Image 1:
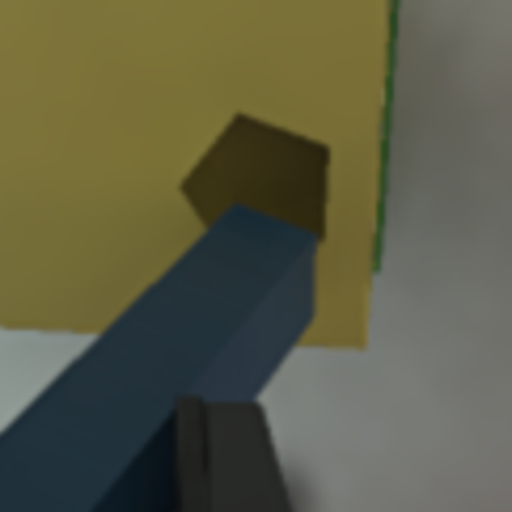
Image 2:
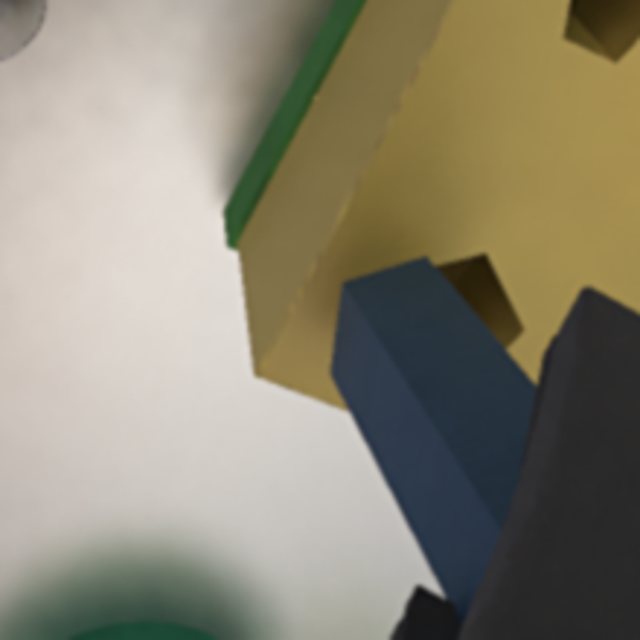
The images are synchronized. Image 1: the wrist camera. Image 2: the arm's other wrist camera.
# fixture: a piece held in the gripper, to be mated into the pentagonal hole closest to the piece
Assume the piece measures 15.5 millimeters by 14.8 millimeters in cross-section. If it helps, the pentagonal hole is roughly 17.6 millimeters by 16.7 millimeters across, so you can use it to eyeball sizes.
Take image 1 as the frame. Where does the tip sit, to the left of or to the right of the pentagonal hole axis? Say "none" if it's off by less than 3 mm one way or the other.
none
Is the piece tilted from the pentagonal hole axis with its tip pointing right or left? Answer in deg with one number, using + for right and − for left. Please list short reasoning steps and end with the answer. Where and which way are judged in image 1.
Tip at (256, 272)
50 mm back along its center line: (130, 417)
If it were straight, that would be at (214, 422)
The difference has a component of 84.4 px left
At about 11.29 px/mm, that's 84.4 / 11.29 = 7.5 mm
Its back end leans asin(7.5 / 50) = 9° that way, so its tip points right
Final answer: +9
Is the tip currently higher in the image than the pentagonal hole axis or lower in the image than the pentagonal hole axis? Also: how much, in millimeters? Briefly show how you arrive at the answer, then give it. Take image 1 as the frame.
Tip at (256, 272), pentagonal hole at (260, 191)
Gap along the axis ≈ 5.7 mm
Pushed straight in, it lands at (260, 259)
Its miss has a component of 68.2 px toward the bottom of the picture
Scale that way ≈ 8.67 px/mm
Offset = 68.2 / 8.67 = 7.9 mm
Final answer: 7.9 mm lower
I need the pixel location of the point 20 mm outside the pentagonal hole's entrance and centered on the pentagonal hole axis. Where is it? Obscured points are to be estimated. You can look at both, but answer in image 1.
(246, 235)
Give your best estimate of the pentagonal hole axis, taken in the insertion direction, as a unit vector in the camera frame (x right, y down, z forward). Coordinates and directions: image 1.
[0.16, -0.34, 0.93]
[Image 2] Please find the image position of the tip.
(394, 327)
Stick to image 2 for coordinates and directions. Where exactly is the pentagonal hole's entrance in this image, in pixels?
(448, 326)
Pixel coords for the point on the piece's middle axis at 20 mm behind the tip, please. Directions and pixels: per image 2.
(435, 388)
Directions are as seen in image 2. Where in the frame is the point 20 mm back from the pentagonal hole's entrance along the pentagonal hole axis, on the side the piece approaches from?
(481, 412)
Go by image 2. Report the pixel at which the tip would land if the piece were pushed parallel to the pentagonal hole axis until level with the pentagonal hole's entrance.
(387, 305)
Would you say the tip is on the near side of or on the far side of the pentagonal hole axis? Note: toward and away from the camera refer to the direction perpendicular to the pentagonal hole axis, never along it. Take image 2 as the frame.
near side
